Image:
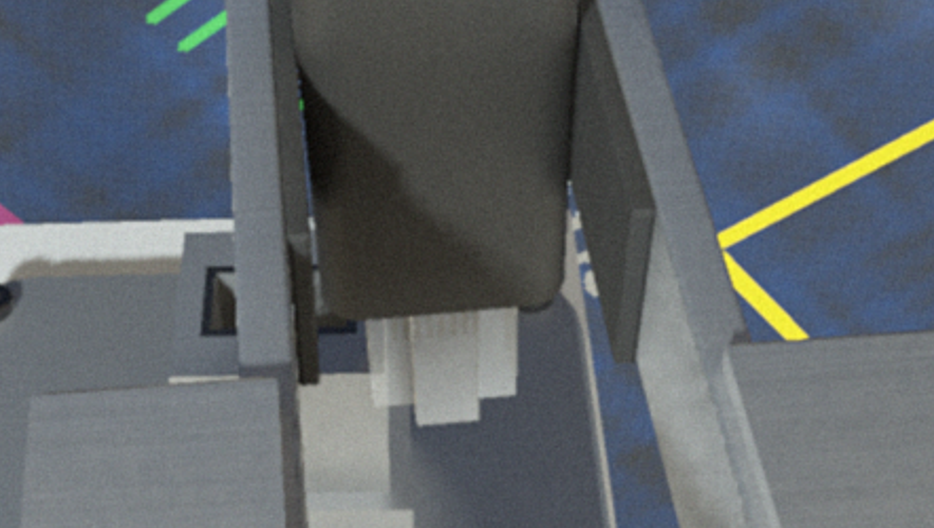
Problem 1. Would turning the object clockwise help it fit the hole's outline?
Yes.
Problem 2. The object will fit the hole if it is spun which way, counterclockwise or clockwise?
clockwise
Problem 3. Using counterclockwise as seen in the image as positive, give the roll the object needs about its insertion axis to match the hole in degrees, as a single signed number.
-4
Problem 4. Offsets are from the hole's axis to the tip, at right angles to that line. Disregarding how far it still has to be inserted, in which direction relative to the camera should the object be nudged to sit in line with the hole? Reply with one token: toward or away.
away
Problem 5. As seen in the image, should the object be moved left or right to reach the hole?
Left
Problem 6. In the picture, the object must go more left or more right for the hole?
More left
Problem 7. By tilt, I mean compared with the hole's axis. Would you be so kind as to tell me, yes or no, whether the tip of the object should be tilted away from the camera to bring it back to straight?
No
